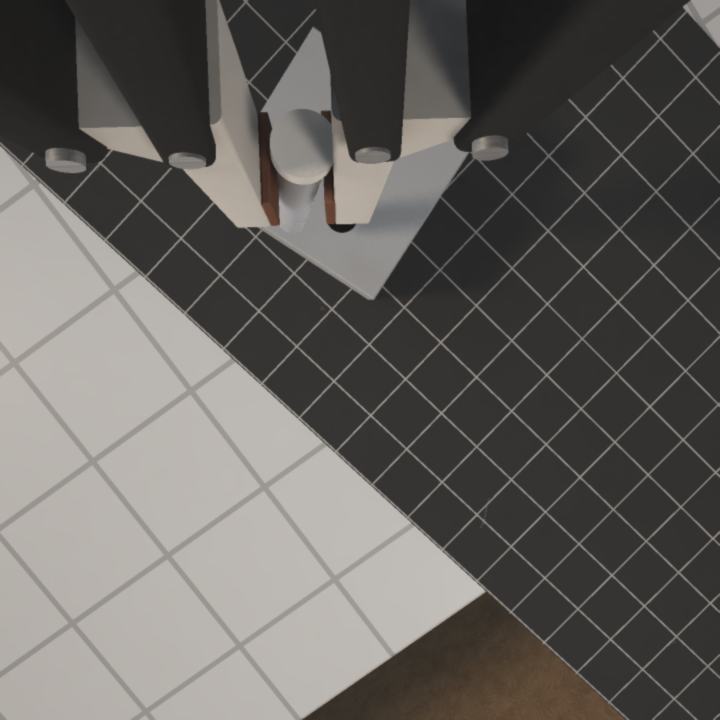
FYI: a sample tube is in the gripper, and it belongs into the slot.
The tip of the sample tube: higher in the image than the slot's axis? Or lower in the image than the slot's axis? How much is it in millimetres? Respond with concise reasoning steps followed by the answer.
Lower end at (292, 218), slot at (341, 216)
Gap along the axis ≈ 16.4 mm
Pushed straight in, it lands at (296, 225)
Its miss has a component of 9.5 px toward the bottom of the picture
Scale that way ≈ 3.13 px/mm
Offset = 9.5 / 3.13 = 3.0 mm
Answer: Lower, 3.0 mm
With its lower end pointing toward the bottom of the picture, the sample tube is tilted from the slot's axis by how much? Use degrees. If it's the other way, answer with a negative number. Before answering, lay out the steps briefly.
Lower end at (292, 218)
50 mm back along its center line: (297, 186)
If it were straight, that would be at (274, 187)
The difference has a component of 1.3 px toward the top of the picture
At about 4.81 px/mm, that's 1.3 / 4.81 = 0.3 mm
Its top leans asin(0.3 / 50) = 0° that way
Answer: 0
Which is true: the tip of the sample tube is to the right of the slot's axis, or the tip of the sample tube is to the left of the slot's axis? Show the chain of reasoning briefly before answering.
Lower end at (292, 218), slot at (341, 216)
Gap along the axis ≈ 16.4 mm
Pushed straight in, it lands at (296, 225)
Its miss has a component of 46.0 px to the left
Scale that way ≈ 3.08 px/mm
Offset = 46.0 / 3.08 = 14.9 mm
Answer: Left
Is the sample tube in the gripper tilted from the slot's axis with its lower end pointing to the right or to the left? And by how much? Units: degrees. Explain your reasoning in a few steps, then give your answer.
Lower end at (292, 218)
50 mm back along its center line: (297, 186)
If it were straight, that would be at (274, 187)
The difference has a component of 23.1 px to the right
At about 4.71 px/mm, that's 23.1 / 4.71 = 4.9 mm
Its top leans asin(4.9 / 50) = 6° that way, so its lower end points to the left
Answer: Left, 6°
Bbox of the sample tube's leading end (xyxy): [278, 205, 305, 232]
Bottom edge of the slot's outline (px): (342, 232)
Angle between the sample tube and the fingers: 9°
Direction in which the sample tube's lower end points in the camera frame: [-0.14, -0.10, 0.99]
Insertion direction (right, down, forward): [-0.04, -0.10, 0.99]
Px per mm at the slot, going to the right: 3.1
